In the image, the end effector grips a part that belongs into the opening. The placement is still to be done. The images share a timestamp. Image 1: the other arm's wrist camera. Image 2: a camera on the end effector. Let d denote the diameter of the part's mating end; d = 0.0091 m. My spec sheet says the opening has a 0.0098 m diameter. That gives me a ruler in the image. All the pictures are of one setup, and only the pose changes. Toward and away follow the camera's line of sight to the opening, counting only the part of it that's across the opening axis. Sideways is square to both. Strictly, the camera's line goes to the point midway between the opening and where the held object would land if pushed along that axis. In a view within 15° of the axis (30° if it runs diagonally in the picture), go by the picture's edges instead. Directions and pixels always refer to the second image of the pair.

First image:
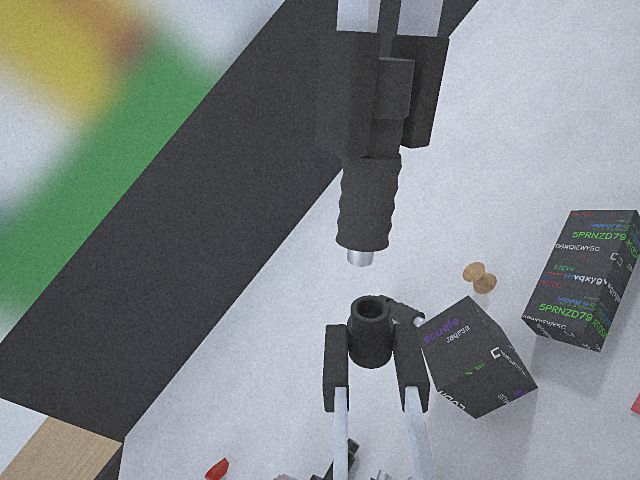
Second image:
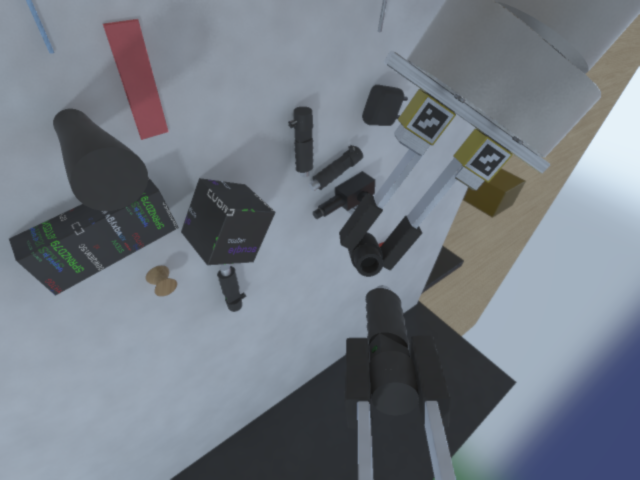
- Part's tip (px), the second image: (382, 292)

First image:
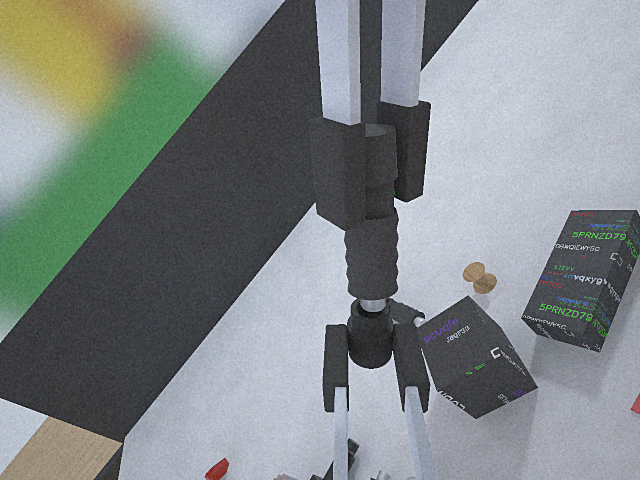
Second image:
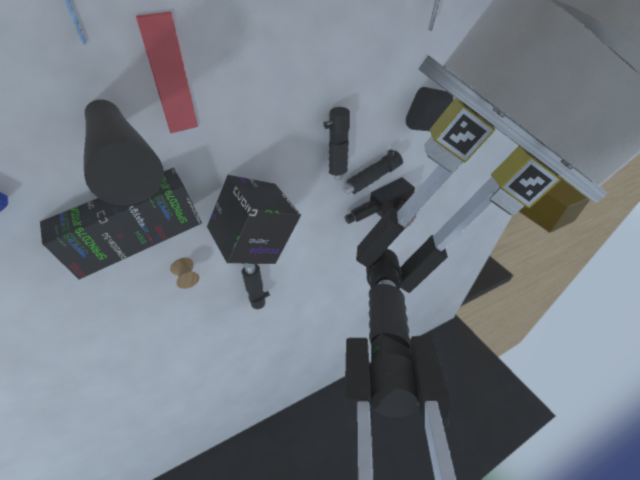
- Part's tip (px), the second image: (386, 287)

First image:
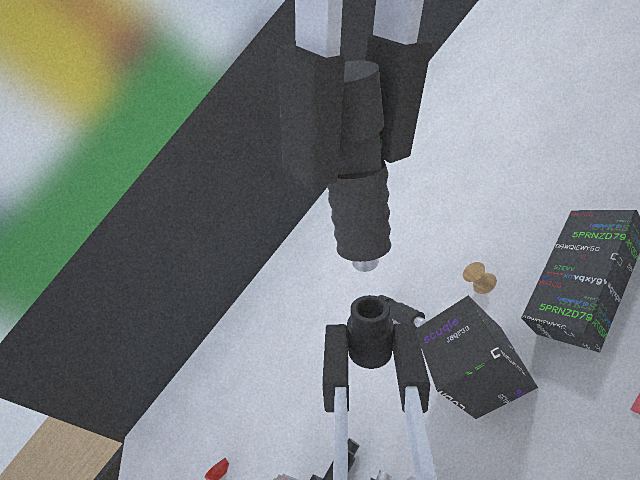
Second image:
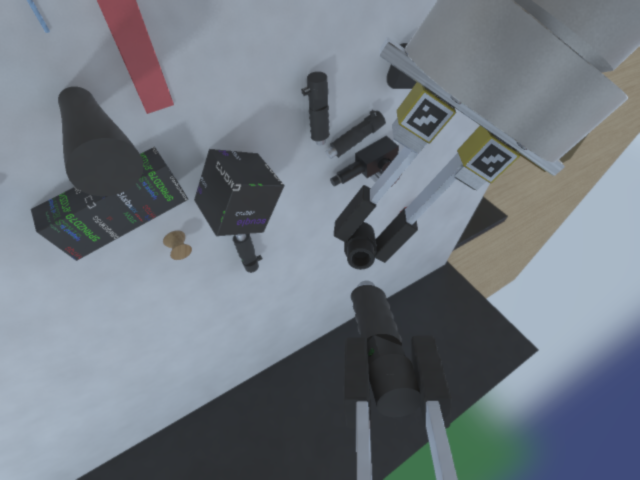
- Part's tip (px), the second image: (365, 287)
